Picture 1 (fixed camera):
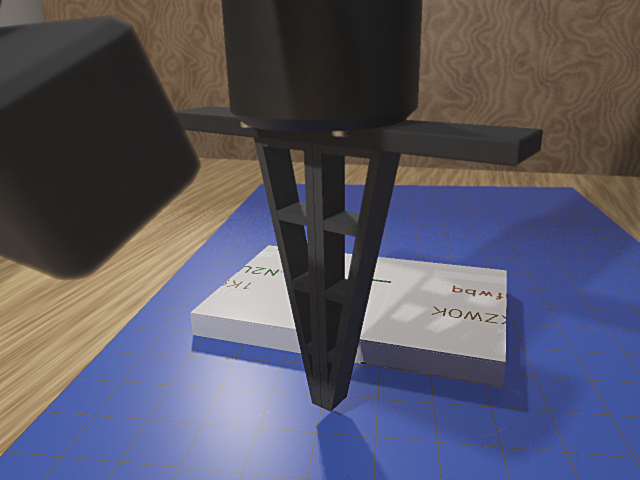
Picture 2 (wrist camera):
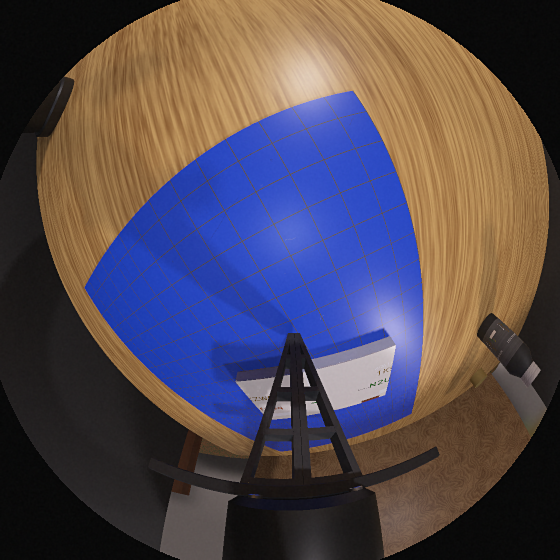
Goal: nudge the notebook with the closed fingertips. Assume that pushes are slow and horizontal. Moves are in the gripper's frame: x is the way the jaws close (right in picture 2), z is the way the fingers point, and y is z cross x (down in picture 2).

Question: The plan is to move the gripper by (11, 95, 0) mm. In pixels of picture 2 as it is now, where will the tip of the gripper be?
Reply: (297, 399)

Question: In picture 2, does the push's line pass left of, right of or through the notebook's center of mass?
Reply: Left of it

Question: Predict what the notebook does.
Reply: It slides, and turns counterclockwise by about 35° (seen from above).
